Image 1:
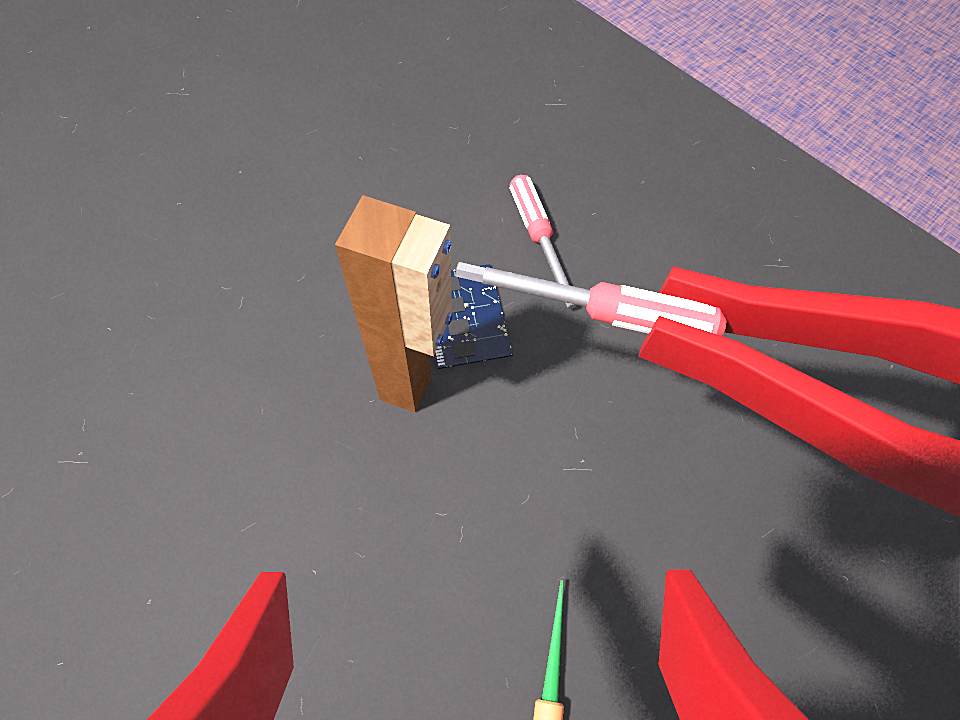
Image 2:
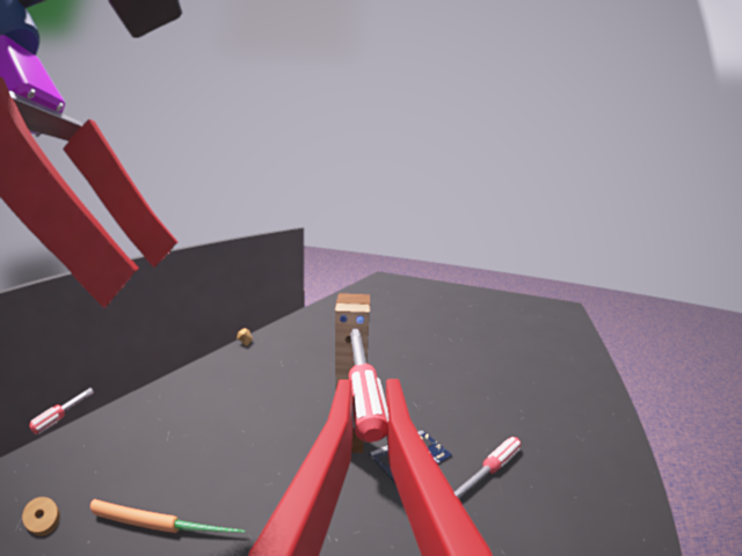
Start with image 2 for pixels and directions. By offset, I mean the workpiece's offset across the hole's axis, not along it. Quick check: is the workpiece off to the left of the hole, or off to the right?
It's off to the right.
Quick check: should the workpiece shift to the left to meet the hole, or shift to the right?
It should shift to the left.
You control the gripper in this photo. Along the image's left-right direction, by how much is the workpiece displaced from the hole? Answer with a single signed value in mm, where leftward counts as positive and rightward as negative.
-3.6 mm
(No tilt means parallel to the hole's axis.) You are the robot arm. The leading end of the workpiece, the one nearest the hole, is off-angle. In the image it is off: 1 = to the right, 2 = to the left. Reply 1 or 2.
2
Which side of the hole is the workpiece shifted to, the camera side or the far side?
The camera side, 7.8 mm.
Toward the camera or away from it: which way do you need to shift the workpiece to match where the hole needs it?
Away
